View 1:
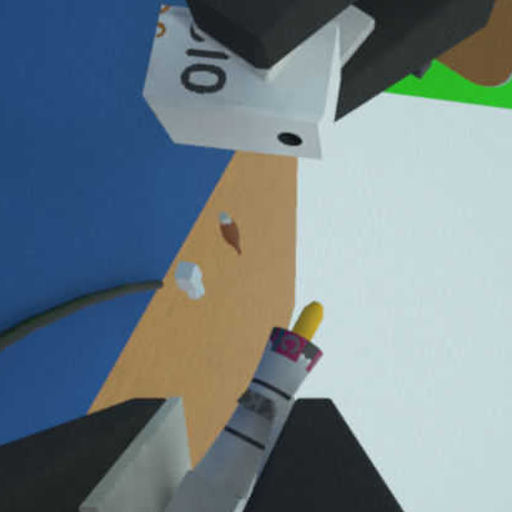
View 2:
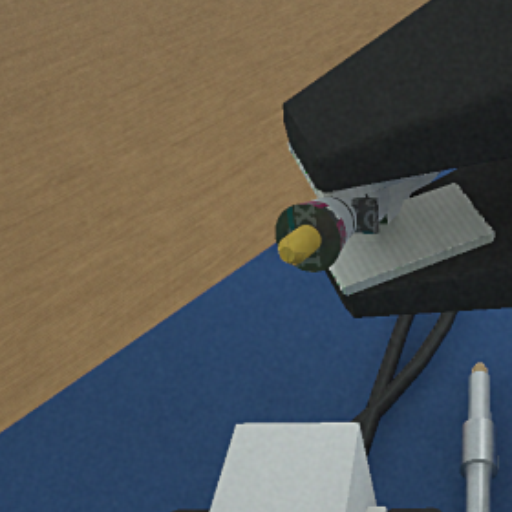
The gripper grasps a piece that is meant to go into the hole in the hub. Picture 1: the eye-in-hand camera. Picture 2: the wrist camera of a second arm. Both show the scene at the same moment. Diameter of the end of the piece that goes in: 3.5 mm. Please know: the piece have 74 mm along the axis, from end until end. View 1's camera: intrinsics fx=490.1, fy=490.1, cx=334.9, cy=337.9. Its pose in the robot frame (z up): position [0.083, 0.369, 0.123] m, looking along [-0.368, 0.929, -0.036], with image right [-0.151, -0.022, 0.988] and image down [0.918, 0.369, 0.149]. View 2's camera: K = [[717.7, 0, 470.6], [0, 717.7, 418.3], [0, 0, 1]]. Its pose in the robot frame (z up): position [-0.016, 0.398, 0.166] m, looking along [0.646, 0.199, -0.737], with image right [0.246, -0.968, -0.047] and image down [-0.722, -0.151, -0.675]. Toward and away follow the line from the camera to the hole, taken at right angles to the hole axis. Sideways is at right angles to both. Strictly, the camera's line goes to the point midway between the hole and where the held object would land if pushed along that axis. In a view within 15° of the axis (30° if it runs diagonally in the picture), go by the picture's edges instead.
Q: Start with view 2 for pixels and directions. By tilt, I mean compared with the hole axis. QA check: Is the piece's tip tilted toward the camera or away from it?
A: The tip is tilted 14° toward the camera.

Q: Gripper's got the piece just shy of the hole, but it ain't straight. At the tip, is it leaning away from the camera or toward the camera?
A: Toward

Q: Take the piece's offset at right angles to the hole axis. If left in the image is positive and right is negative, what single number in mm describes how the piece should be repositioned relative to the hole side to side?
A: -7.8 mm

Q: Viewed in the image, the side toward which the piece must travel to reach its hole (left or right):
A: Right

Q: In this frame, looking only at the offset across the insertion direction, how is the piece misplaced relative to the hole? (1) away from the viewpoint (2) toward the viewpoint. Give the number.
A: 2

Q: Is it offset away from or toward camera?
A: Toward

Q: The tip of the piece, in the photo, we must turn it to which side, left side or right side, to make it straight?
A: right

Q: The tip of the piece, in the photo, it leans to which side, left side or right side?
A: left
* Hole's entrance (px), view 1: (289, 139)
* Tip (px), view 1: (318, 304)
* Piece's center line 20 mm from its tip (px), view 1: (257, 415)
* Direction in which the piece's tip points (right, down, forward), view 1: [0.45, -0.86, 0.26]
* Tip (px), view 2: (286, 254)
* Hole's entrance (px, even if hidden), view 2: (309, 453)
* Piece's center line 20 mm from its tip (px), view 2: (340, 213)
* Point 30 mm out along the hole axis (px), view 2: (345, 279)
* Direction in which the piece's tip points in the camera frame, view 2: [-0.17, 0.49, -0.85]
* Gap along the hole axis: 24.7 mm
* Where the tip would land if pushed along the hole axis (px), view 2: (241, 403)
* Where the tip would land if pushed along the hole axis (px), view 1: (339, 161)

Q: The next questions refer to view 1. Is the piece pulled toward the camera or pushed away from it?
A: pushed

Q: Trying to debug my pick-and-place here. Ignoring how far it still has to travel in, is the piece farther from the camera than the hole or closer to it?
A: Farther
